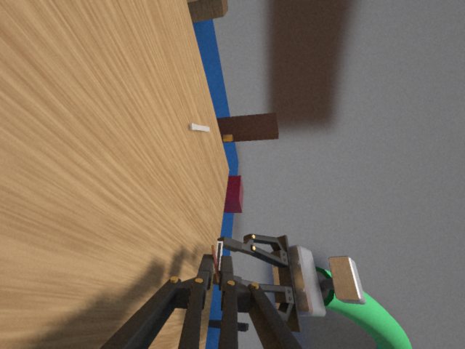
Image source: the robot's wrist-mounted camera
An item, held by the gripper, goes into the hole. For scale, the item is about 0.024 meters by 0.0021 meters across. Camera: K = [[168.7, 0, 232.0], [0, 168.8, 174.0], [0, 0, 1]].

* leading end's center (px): (215, 268)
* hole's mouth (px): (218, 254)
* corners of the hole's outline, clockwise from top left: (218, 242), (221, 242), (219, 268), (215, 268)
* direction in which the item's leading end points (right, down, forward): [-0.07, 0.64, 0.76]

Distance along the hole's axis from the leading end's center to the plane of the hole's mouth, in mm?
Hard to tell when looking along the axis: about 0 to 11 mm. A look from the side would help.
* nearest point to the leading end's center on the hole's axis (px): (218, 252)
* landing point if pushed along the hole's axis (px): (215, 269)

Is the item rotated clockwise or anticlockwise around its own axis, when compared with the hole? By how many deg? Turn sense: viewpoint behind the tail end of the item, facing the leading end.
19° anticlockwise

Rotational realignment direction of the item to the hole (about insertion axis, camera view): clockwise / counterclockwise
clockwise

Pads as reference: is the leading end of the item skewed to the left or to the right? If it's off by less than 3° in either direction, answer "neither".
neither

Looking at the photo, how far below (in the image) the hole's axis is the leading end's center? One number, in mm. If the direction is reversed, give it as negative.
14.0

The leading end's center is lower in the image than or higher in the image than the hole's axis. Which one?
lower

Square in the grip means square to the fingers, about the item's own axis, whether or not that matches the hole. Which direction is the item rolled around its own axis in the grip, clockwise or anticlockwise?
anticlockwise

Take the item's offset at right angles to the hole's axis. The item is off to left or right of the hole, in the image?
Left
